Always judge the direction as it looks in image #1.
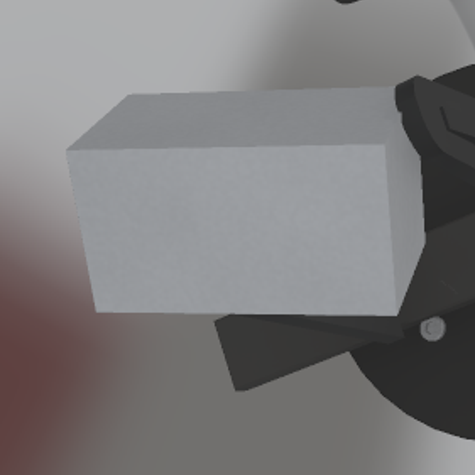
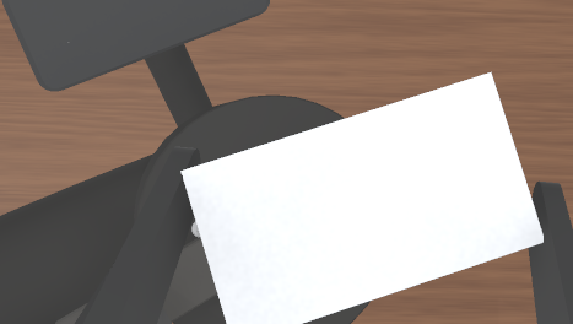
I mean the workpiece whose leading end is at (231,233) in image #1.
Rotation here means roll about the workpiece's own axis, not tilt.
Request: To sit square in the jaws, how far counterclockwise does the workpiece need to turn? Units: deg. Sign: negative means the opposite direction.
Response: 23

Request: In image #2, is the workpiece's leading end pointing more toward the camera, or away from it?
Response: Away
